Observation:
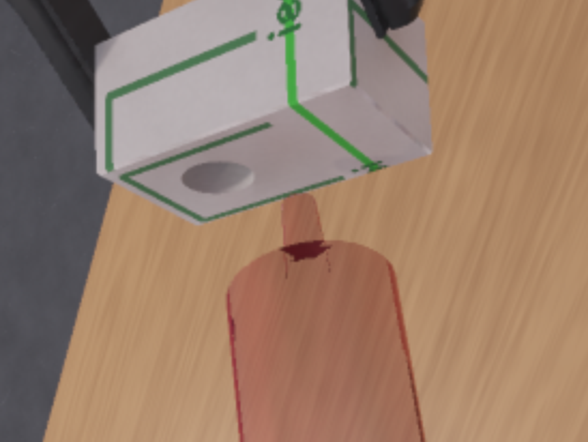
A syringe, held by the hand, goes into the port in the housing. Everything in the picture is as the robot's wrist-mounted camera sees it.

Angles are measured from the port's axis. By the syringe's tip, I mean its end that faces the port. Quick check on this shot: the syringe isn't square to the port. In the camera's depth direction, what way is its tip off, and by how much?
Away from the camera, 15°
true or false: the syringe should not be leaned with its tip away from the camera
true
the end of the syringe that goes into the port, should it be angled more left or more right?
right
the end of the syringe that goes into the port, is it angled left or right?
left
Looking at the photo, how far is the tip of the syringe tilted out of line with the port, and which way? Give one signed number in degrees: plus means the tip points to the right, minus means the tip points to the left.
-4°
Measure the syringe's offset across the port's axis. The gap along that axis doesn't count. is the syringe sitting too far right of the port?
yes
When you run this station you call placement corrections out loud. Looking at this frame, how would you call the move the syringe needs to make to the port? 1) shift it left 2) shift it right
1
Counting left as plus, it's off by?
-10 mm
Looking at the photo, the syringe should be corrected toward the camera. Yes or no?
No
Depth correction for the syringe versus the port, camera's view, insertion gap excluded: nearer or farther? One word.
farther
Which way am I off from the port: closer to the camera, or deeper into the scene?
Closer to the camera.
